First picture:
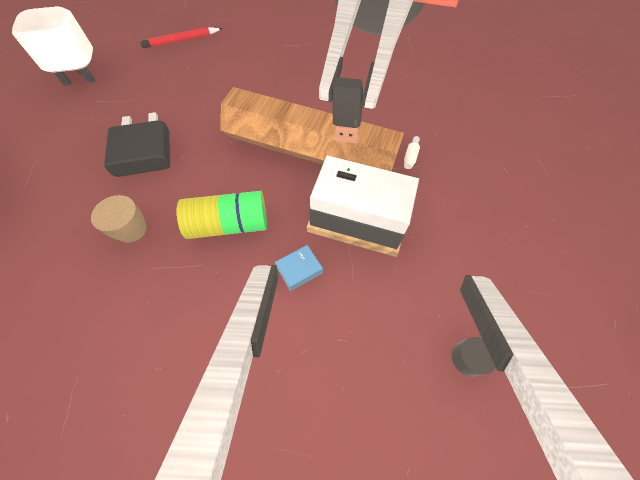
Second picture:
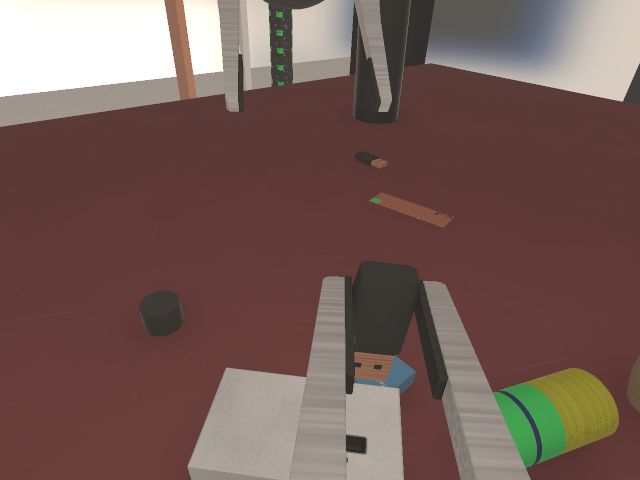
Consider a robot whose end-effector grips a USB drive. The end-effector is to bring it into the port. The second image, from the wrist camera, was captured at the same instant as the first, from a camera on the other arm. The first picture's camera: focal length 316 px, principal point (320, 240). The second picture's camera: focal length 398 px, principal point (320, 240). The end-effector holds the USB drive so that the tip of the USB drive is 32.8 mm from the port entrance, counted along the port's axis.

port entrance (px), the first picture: (346, 175)
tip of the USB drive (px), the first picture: (346, 139)
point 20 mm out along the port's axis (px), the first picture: (349, 154)
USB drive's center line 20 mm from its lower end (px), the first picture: (347, 109)
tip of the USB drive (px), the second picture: (363, 372)
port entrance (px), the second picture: (346, 443)
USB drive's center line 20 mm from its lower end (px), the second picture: (377, 320)
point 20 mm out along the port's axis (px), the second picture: (350, 404)
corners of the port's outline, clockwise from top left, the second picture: (326, 432), (366, 437), (366, 453), (325, 448)
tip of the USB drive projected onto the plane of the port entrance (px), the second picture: (354, 440)
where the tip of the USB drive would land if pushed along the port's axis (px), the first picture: (342, 176)

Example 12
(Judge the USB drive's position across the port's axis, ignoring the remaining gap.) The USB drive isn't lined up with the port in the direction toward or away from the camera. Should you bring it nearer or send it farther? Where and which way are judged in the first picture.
Farther

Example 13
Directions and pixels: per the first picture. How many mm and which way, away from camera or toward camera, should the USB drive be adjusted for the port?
1 mm away from the camera.

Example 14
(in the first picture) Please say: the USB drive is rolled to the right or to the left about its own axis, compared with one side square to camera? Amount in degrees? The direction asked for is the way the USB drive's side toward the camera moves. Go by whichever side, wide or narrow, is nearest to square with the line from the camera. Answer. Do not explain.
9.9 degrees left

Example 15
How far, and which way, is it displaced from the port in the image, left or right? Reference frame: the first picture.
3 mm left

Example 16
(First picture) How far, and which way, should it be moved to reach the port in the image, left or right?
3 mm right

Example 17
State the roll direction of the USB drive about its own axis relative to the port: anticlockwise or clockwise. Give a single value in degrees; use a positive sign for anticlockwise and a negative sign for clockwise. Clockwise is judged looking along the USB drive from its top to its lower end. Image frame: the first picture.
4.3

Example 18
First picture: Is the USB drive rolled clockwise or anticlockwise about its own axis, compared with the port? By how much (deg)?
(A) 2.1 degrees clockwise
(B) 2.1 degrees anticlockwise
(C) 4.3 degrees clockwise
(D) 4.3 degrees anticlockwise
D

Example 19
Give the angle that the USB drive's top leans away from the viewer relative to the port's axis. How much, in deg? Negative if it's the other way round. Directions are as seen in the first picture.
0.8

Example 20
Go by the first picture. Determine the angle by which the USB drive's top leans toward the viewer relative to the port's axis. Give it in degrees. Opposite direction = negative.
-0.8

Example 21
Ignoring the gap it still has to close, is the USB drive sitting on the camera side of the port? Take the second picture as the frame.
No

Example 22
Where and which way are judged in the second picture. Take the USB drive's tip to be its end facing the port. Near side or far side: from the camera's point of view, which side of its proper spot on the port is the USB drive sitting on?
Far side
